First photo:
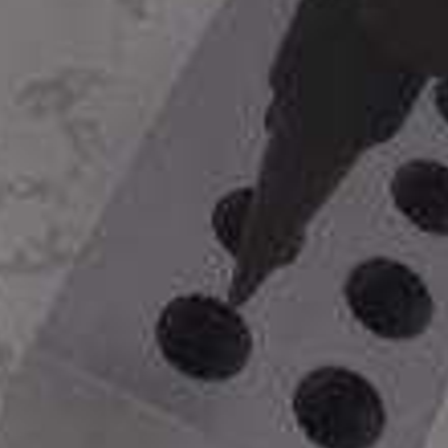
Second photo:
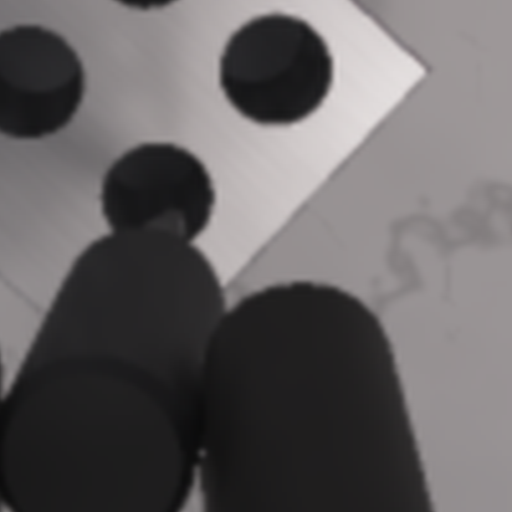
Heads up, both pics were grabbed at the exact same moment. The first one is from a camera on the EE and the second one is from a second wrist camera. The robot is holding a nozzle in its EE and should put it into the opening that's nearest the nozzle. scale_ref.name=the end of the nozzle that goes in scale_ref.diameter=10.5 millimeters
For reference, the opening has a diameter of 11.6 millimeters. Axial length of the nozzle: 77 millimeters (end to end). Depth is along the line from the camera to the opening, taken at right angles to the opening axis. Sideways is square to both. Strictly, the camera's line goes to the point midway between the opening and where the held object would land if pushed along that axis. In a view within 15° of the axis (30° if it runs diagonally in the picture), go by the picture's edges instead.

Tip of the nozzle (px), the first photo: (236, 300)
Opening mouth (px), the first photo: (204, 337)
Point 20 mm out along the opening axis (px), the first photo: (257, 253)
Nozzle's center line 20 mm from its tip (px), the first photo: (289, 193)
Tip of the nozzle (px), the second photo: (171, 219)
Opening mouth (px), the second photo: (157, 198)
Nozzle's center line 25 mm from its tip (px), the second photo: (152, 276)
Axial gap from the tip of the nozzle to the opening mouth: 11.2 mm
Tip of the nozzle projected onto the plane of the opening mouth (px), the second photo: (168, 197)
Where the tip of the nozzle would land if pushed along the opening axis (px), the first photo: (207, 345)
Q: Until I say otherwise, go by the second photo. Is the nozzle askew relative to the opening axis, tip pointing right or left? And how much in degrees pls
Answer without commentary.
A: 5.5° right
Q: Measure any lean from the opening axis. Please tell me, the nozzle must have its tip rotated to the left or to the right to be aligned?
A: To the left.
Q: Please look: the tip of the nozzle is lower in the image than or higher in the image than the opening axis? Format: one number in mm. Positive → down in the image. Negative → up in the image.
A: 0.0
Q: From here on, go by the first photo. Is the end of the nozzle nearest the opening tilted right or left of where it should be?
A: right
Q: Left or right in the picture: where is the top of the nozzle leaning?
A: Left
